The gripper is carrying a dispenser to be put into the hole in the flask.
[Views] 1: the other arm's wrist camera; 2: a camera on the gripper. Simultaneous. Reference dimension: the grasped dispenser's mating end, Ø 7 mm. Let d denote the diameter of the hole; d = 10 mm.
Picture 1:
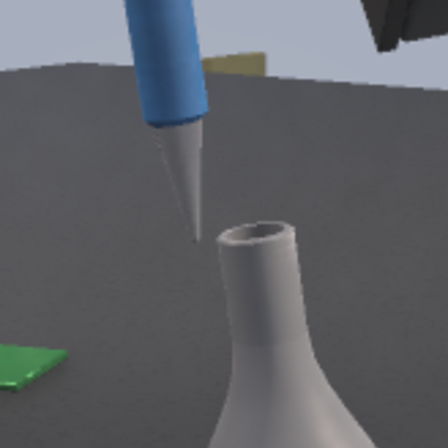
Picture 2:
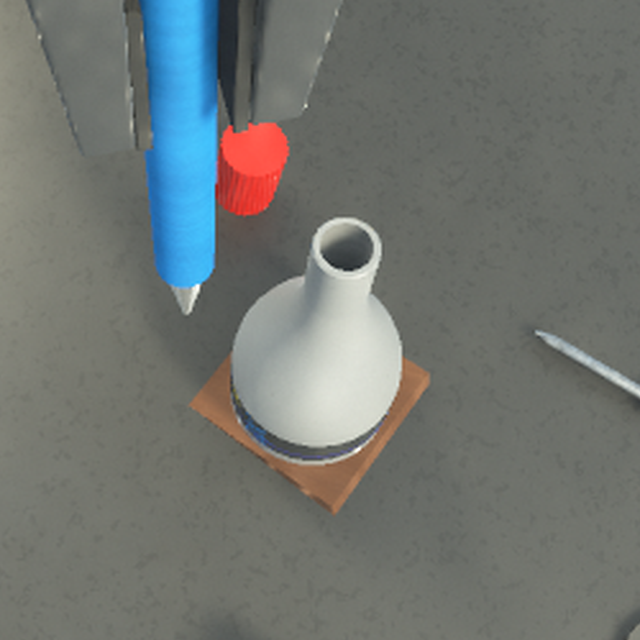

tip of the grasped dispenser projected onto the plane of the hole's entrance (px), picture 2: (187, 329)
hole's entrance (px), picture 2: (346, 246)
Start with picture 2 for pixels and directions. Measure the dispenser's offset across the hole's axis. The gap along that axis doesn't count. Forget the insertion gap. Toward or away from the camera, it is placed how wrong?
Too much toward the camera
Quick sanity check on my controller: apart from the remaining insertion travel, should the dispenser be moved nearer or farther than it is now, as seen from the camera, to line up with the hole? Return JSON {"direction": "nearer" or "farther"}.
{"direction": "farther"}
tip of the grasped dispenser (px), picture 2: (186, 310)
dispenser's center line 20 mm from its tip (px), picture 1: (173, 100)
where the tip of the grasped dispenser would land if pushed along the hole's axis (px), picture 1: (203, 292)
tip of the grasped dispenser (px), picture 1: (195, 240)
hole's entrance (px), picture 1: (255, 231)
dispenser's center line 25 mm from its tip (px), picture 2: (183, 239)
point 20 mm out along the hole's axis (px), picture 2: (362, 189)
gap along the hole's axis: 7.8 mm
